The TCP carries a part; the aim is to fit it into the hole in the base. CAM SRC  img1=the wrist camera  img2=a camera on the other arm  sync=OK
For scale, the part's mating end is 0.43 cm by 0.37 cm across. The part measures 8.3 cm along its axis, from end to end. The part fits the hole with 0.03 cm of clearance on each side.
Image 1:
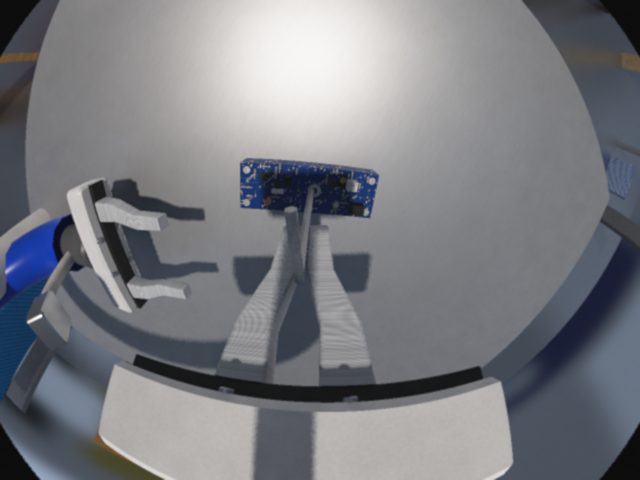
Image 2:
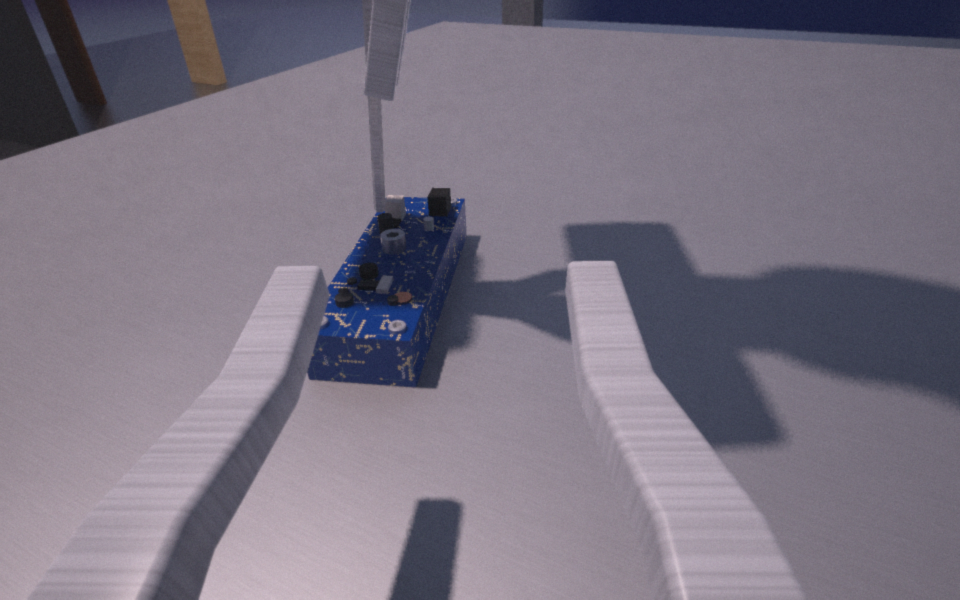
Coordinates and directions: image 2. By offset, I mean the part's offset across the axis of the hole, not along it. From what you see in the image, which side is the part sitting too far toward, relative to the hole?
The left
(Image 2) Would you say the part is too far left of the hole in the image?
Yes
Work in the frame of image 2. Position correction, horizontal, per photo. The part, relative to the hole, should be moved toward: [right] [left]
Right
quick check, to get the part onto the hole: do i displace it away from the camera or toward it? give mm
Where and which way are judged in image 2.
away from the camera, 1.8 mm
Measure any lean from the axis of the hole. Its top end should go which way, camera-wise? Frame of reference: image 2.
Away from the camera.
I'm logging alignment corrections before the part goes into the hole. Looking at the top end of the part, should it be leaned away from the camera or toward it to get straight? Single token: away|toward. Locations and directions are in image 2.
away
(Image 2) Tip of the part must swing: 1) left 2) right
2
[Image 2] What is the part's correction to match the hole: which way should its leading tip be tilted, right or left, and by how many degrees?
Right, 5 degrees
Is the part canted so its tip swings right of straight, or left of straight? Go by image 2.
Left
